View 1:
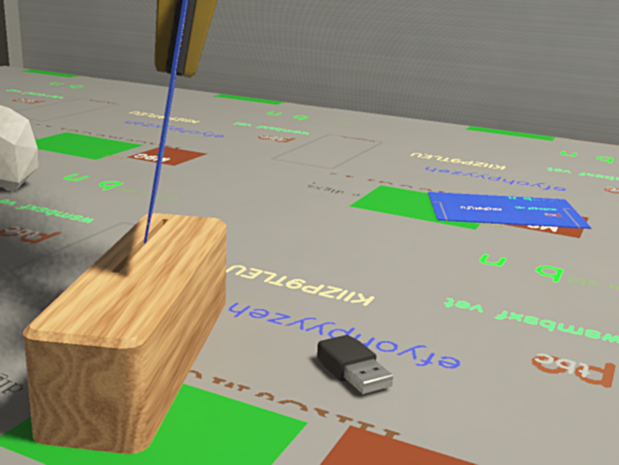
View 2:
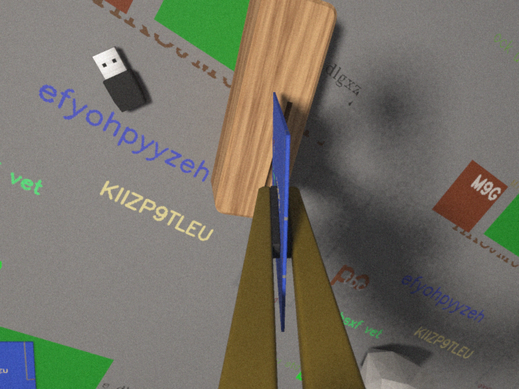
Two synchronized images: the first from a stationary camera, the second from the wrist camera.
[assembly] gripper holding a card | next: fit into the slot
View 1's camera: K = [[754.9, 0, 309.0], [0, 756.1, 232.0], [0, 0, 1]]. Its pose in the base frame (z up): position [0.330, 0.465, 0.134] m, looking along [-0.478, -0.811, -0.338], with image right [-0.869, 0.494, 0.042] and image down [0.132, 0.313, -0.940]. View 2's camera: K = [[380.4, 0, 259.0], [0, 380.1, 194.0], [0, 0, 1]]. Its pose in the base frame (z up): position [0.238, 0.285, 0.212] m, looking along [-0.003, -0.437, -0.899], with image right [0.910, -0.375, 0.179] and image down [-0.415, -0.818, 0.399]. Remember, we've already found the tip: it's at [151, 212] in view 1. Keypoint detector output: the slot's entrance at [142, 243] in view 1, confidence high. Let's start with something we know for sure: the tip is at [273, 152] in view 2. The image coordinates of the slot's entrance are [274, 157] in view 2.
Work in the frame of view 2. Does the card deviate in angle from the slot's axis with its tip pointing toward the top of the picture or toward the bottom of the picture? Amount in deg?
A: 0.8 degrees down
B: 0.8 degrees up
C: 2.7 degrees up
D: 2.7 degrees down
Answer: D

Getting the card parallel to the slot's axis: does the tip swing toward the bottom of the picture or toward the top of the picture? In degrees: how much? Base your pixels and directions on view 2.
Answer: Up, 2.7 degrees

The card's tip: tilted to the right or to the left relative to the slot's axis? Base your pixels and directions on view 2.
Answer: Right

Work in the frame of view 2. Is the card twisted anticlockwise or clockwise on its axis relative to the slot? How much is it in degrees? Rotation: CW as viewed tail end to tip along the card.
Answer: Anticlockwise, 14.1 degrees

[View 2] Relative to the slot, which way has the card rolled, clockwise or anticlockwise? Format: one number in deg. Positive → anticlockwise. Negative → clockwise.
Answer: 14.1

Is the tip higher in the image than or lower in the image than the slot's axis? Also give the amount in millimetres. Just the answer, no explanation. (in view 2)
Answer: Higher, 6.8 mm

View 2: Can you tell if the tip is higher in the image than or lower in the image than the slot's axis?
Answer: Higher
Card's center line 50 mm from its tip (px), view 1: [174, 71]
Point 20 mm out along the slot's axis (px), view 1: [140, 190]
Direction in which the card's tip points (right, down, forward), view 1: [-0.22, 0.91, 0.35]
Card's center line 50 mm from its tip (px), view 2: [278, 191]
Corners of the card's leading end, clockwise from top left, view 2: [273, 95], [275, 95], [273, 204], [271, 204]
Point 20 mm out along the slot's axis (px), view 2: [284, 171]
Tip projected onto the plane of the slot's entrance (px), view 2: [267, 144]
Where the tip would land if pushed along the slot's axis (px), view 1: [152, 250]

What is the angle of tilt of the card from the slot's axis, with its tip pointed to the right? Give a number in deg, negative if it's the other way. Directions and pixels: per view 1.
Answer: -10.1

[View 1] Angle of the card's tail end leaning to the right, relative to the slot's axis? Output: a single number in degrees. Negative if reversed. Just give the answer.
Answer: 10.1

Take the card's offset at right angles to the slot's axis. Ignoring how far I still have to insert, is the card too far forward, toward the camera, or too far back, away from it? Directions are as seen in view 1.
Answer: It's too far forward.

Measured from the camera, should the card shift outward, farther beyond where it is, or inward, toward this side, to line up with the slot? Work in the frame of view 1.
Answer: Outward
